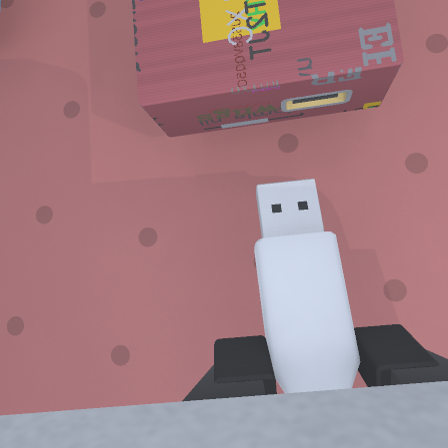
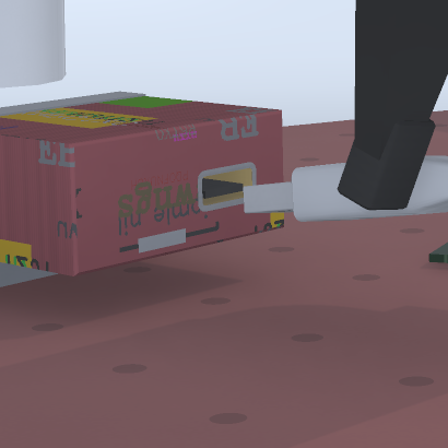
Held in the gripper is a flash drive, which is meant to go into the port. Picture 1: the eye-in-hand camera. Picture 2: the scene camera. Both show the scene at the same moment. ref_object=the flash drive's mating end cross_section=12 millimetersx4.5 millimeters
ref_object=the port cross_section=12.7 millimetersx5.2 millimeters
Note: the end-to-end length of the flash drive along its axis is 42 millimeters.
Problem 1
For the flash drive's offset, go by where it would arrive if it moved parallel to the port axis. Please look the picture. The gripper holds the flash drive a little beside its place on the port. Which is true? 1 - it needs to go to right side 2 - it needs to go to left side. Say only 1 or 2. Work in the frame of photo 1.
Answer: 1

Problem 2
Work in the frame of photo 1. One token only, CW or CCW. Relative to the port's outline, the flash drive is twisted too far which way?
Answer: CW

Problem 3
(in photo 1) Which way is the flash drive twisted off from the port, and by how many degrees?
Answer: Clockwise, 8°

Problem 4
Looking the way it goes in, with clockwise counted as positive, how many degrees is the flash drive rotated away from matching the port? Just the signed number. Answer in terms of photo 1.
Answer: +8

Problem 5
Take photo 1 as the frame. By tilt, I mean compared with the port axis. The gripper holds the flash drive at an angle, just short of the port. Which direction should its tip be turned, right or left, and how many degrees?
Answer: Right, 3 degrees

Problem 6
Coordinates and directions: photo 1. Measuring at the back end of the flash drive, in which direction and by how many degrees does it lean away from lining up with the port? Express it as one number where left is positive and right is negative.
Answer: -3°

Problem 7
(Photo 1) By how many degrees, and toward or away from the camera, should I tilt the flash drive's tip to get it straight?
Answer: 10 degrees, toward the camera.

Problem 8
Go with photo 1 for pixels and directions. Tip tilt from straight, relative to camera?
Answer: 10° away from the camera.
